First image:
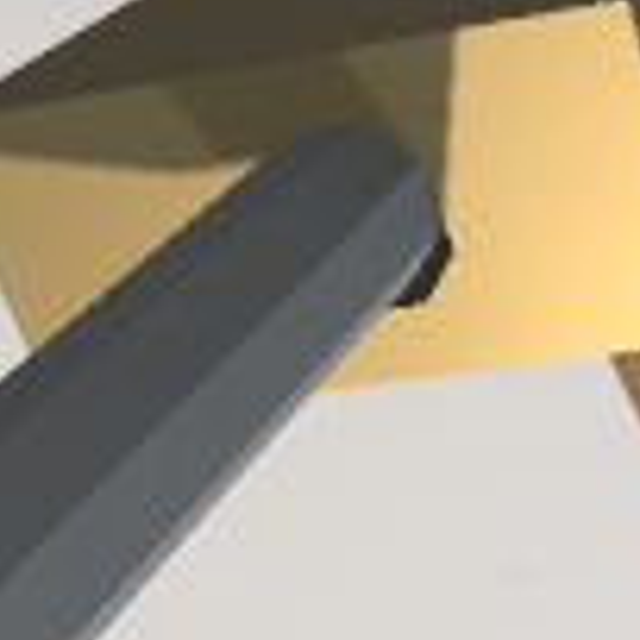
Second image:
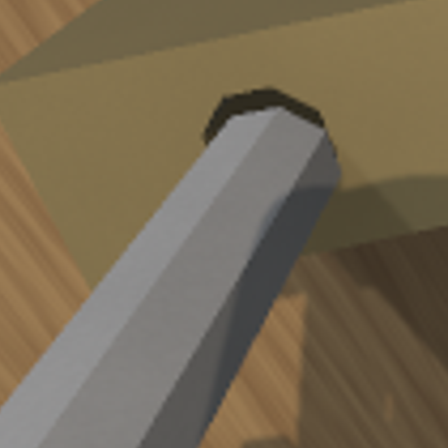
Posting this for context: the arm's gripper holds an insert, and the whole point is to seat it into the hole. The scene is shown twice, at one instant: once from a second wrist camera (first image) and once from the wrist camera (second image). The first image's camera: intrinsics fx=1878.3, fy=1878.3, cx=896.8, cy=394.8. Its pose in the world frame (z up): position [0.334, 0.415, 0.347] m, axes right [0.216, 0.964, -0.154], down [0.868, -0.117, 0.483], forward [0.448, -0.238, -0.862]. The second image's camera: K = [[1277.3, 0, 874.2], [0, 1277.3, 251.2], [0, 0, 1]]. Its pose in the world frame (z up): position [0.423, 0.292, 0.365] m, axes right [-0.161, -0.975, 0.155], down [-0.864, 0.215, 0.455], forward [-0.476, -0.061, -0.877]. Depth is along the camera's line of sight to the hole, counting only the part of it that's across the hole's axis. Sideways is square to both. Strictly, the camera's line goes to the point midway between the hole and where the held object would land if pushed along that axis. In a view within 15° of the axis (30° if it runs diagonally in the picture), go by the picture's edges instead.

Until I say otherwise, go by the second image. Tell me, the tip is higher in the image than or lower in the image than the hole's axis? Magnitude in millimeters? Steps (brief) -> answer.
Tip at [277, 163], hole at [270, 145]
Gap along the axis ≈ 0.2 mm
Pushed straight in, it lands at [277, 163]
Its miss has a component of 18.2 px down in the image
Scale that way ≈ 8.66 px/mm
Offset = 18.2 / 8.66 = 2.1 mm
Answer: 2.1 mm lower
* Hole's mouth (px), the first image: [365, 232]
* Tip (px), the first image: [354, 206]
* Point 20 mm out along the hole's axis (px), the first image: [242, 358]
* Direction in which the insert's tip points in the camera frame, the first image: [0.15, -0.48, 0.86]
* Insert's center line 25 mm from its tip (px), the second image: [208, 270]
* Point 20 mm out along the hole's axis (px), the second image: [215, 226]
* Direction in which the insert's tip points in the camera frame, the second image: [-0.16, -0.45, 0.88]
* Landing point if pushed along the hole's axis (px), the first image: [355, 205]
